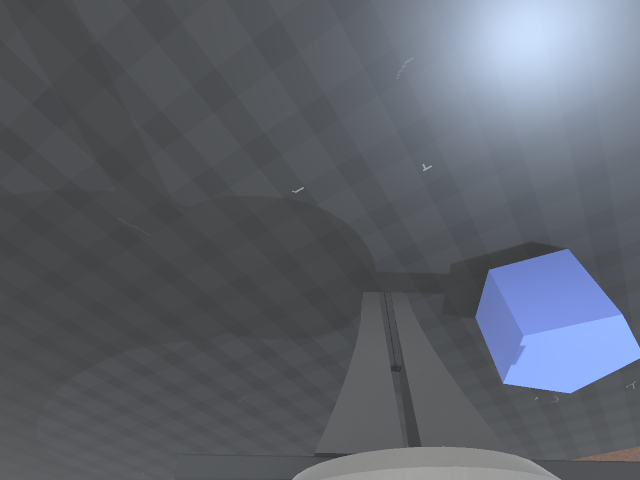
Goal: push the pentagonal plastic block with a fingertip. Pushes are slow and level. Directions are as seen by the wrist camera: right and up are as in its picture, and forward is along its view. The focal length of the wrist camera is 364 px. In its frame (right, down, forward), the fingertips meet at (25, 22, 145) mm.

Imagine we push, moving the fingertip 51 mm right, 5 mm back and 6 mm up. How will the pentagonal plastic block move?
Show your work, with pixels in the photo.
The push goes from (383, 295) to (517, 282).
In the photo, it goes mostly right.
The center of mass is at (548, 322). Projected to the push's height, it's at (537, 305).
The push's line passes above the center of mass.
Pushing right, above the center of mass, turns it clockwise.
Answer: It slides, and turns clockwise by about 25° (seen from above).

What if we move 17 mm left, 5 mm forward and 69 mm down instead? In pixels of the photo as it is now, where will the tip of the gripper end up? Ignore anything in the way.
(338, 461)
